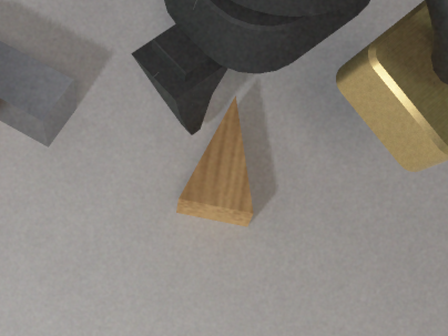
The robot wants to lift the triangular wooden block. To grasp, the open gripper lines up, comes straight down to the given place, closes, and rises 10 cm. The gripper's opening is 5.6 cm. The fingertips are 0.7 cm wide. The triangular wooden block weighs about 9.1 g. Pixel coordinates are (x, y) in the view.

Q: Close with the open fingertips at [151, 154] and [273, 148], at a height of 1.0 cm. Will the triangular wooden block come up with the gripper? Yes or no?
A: Yes
